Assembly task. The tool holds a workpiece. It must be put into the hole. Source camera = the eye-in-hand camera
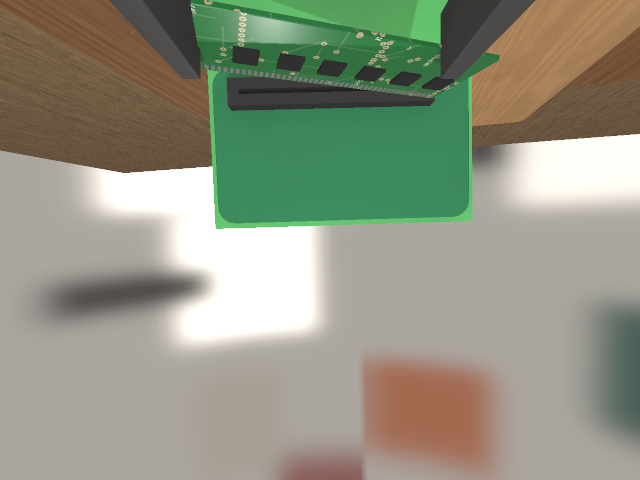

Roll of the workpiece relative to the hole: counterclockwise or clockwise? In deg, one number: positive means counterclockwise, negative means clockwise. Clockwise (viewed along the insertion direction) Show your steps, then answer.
Across its leading end, its midline runs from (209, 68) to (427, 95)
Matched to the hole, that would run from (209, 71) to (427, 93)
So it's rolled about 1° clockwise
Answer: -1

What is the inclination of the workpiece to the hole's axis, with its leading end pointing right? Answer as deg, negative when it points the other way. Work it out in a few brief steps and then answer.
Leading end at (330, 83)
30 mm back along its center line: (362, 41)
If it were straight, that would be at (334, 35)
The difference has a component of 28.9 px right
At about 3.48 px/mm, that's 28.9 / 3.48 = 8.3 mm
Its rear end leans asin(8.3 / 30) = 16° that way, so its leading end points left
Answer: -16

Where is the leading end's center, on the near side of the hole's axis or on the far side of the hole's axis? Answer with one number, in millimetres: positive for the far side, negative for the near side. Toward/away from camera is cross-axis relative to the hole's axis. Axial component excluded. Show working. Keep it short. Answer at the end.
Leading end at (330, 83), hole at (331, 89)
Gap along the axis ≈ 36.5 mm
Pushed straight in, it lands at (327, 116)
Its miss has a component of 27.6 px to the near side
Scale that way ≈ 2.05 px/mm
Offset = 27.6 / 2.05 = 13.5 mm
Answer: -13.5

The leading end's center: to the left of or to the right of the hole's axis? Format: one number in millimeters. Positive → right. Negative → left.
-0.8

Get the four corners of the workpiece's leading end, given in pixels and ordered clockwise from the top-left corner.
(209, 65), (427, 93), (427, 97), (209, 70)

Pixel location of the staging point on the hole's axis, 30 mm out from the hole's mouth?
(335, 56)

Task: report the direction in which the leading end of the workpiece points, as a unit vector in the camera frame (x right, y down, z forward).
[-0.29, -0.08, 0.95]
